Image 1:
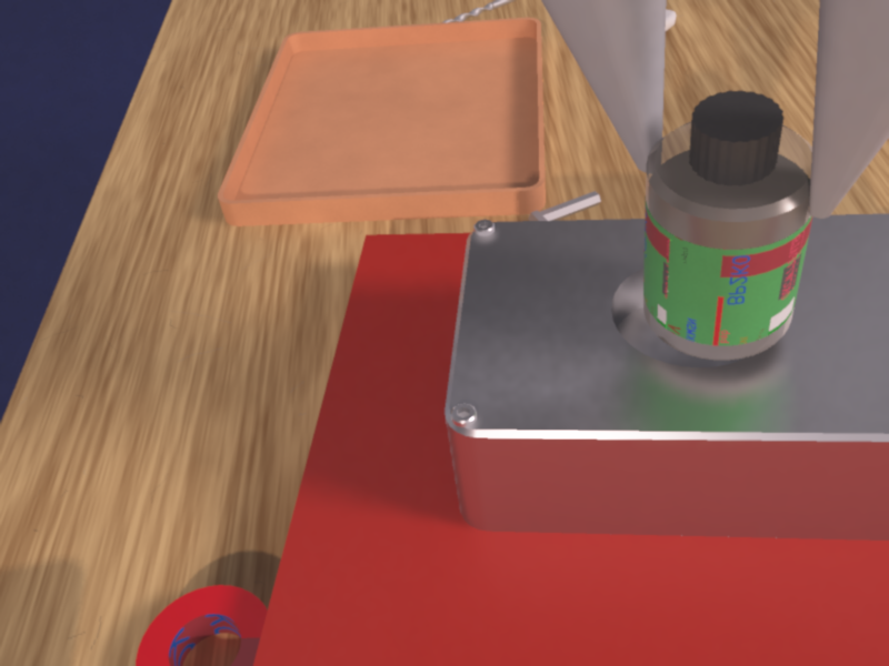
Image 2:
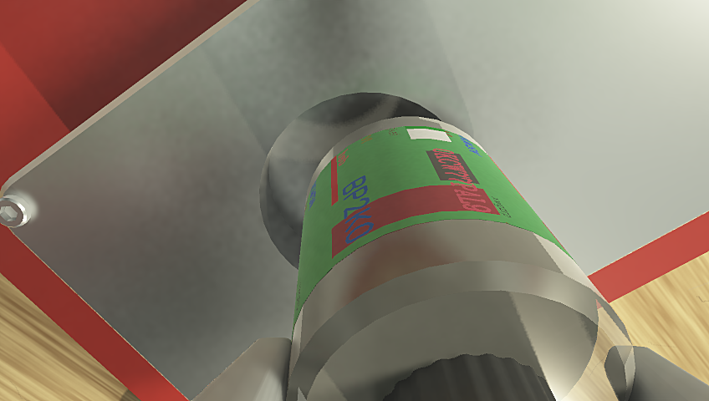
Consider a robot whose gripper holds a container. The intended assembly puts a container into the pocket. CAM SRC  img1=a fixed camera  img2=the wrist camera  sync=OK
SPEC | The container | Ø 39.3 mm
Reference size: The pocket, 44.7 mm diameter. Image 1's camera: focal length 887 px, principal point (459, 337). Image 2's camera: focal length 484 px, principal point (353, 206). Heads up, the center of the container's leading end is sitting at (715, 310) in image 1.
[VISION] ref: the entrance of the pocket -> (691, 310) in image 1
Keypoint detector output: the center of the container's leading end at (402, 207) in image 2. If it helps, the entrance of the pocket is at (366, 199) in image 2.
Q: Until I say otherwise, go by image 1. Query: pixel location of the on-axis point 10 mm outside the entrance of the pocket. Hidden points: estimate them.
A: (695, 283)

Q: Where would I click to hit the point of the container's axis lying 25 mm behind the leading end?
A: (723, 243)

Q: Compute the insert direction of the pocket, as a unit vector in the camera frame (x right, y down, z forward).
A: [0.09, 0.71, 0.70]

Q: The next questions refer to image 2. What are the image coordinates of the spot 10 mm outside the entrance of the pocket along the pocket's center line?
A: (369, 218)

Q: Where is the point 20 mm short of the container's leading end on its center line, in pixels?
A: (417, 261)

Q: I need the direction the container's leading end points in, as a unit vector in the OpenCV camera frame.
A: [-0.04, -0.45, 0.89]

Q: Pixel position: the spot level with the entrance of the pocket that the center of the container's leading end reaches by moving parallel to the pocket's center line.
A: (399, 200)

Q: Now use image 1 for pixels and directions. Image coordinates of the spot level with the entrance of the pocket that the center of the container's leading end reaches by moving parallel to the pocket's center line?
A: (714, 320)

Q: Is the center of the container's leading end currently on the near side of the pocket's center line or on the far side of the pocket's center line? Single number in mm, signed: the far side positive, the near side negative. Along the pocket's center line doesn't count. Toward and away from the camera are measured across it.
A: -2.9

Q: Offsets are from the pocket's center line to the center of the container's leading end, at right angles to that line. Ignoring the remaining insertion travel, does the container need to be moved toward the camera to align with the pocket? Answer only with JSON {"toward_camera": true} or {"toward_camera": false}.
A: {"toward_camera": false}

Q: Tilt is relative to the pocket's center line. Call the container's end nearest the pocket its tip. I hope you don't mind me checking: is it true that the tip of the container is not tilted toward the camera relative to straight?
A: Yes

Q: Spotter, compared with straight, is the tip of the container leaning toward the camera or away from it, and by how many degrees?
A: Away from the camera, 5°

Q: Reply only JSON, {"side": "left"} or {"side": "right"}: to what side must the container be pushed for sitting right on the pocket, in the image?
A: {"side": "left"}

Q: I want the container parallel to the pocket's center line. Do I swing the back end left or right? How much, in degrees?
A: 2° right

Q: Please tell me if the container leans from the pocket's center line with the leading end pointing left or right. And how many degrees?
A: 2° right

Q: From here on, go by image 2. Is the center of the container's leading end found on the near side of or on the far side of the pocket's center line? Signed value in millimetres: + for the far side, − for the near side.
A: 2.1

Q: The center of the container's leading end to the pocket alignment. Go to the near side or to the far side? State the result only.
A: Near side

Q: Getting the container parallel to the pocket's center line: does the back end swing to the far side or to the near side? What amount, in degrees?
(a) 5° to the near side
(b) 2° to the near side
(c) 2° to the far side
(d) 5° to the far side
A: a

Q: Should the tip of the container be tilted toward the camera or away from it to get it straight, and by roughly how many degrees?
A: Away from the camera, 5°
